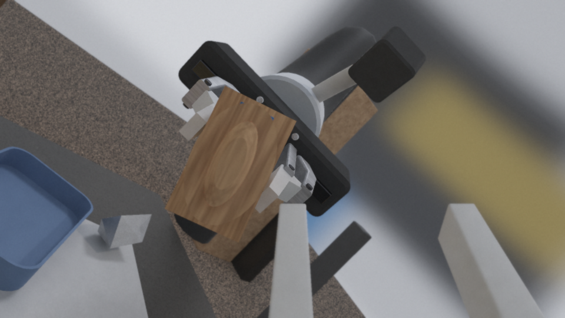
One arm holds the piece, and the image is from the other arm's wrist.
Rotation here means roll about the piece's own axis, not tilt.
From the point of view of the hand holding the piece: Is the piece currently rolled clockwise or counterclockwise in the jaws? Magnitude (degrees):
20 deg clockwise
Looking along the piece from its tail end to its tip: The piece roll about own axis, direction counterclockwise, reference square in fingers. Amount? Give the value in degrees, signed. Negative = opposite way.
-20
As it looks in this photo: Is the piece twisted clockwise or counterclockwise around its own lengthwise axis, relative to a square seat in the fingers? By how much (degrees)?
20 deg counterclockwise
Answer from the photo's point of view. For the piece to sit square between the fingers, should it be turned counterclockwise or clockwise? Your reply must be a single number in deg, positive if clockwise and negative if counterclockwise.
+20
